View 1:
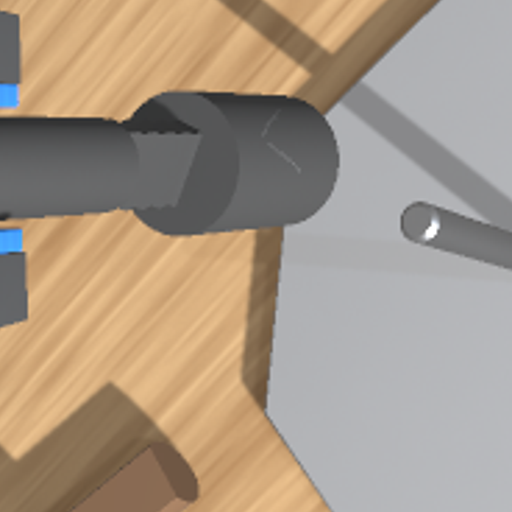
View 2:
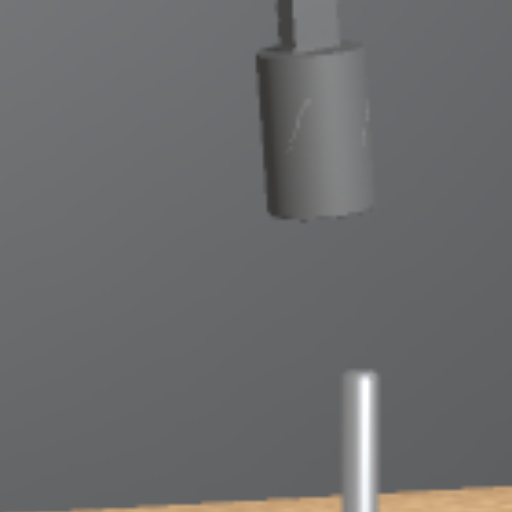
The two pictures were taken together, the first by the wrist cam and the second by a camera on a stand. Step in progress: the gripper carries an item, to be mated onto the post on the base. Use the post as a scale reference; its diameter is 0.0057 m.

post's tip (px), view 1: (417, 221)
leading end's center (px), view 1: (282, 160)
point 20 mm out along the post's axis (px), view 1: (353, 201)
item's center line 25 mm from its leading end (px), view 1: (174, 163)
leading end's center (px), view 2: (321, 209)
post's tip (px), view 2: (360, 371)
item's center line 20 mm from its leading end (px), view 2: (312, 79)
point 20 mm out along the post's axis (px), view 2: (360, 237)
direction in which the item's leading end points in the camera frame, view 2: [0.08, 0.97, 0.23]
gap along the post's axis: 24 mm
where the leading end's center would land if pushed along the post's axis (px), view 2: (321, 366)
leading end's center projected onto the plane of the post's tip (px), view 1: (363, 188)

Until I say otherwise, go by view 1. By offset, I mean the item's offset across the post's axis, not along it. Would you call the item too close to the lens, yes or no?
No

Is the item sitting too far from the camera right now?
Yes

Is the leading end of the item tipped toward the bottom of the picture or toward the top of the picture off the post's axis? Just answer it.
up

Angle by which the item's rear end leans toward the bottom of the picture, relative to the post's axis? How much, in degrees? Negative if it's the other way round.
10

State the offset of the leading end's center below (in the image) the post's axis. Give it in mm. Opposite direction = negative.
-2

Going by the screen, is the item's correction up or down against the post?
The correction is down on the screen.

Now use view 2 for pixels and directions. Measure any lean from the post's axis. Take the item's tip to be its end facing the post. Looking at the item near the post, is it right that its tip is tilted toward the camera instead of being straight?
No

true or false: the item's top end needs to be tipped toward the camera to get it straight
false
